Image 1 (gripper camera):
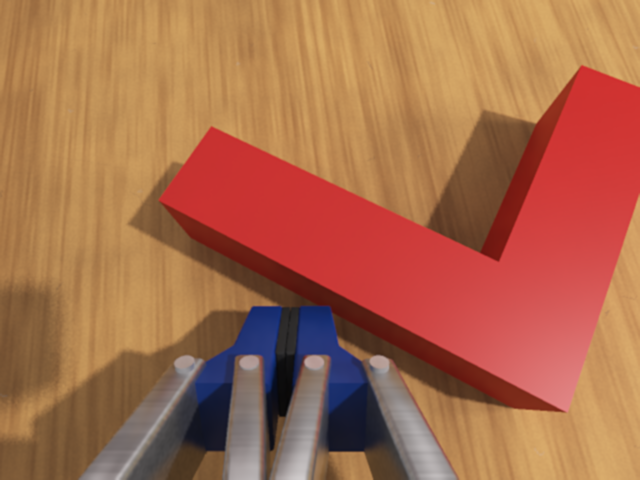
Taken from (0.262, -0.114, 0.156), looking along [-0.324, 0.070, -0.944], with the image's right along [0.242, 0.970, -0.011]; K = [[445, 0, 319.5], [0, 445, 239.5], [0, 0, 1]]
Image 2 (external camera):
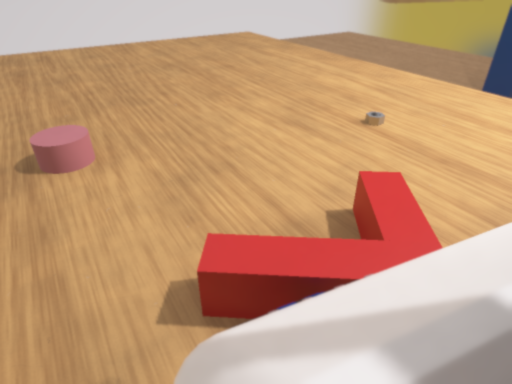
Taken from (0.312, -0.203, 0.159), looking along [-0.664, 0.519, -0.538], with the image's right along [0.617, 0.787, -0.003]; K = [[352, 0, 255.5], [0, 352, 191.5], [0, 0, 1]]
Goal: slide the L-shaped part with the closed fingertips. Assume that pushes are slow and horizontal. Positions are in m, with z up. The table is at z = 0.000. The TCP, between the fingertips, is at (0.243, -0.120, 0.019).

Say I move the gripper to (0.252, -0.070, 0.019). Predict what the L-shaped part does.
It slides, and turns counterclockwise by about 10° (seen from above).
